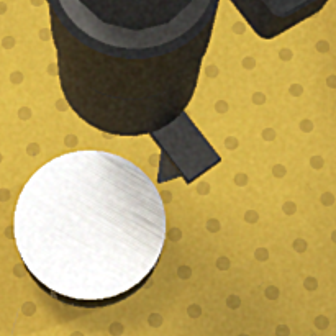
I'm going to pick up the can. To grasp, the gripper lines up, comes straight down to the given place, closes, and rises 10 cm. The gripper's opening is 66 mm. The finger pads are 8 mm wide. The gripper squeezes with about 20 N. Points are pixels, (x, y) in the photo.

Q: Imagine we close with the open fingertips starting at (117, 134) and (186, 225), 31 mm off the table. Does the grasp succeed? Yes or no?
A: No
